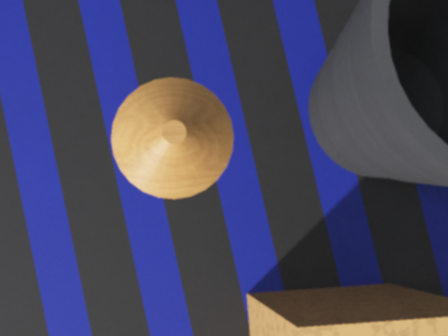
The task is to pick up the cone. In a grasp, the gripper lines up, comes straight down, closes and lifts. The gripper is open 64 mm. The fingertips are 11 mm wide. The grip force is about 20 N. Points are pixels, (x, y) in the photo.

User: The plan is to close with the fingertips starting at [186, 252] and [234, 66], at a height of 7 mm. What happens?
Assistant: It slips out as the fingers close.
